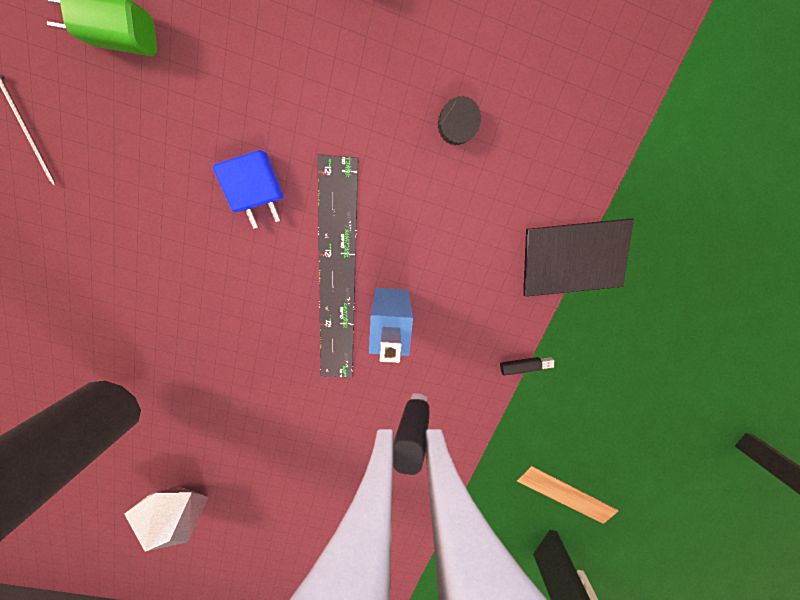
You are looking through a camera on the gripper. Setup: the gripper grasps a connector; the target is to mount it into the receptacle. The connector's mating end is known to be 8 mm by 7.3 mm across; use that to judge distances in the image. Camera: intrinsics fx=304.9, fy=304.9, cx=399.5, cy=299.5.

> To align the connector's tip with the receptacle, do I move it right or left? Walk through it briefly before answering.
Leading end at (419, 401), receptacle at (390, 352)
Gap along the axis ≈ 48.0 mm
Pushed straight in, it lands at (413, 352)
Its miss has a component of 22.7 px right
Scale that way ≈ 1.57 px/mm
Offset = 22.7 / 1.57 = 14.5 mm
So: Left
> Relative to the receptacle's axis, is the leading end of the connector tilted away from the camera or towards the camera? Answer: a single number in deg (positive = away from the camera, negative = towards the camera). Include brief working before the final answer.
Leading end at (419, 401)
30 mm back along its center line: (413, 430)
If it were straight, that would be at (426, 450)
The difference has a component of 17.6 px towards the camera
At about 1.99 px/mm, that's 17.6 / 1.99 = 8.8 mm
Its back end leans asin(8.8 / 30) = 17° that way, so its leading end points away from the camera
So: 17
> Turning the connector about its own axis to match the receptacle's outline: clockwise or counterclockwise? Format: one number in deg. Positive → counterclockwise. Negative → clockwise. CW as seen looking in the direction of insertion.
-4
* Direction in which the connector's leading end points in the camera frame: [0.15, -0.05, 0.99]
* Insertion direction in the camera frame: [-0.03, -0.34, 0.94]
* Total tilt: 19°
